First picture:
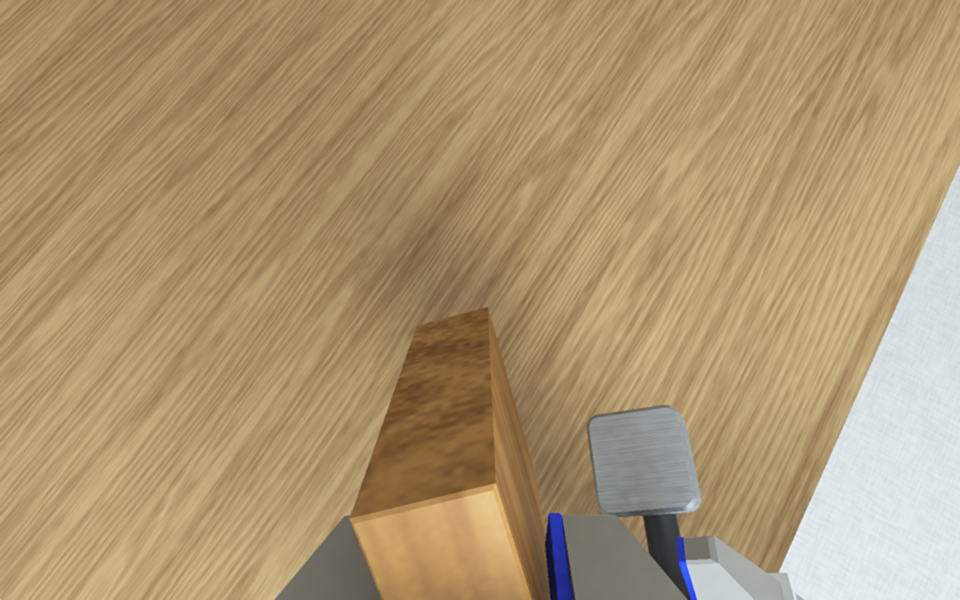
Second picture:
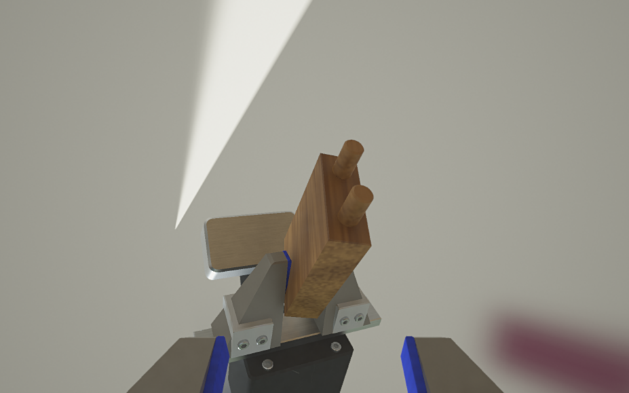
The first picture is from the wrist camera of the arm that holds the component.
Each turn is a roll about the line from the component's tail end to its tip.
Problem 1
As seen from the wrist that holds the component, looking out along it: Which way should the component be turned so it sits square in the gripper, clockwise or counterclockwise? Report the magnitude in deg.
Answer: Clockwise, 15.5°
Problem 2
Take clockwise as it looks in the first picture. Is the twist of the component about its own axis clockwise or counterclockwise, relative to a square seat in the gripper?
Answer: Counterclockwise
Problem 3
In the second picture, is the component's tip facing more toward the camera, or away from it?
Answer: Toward
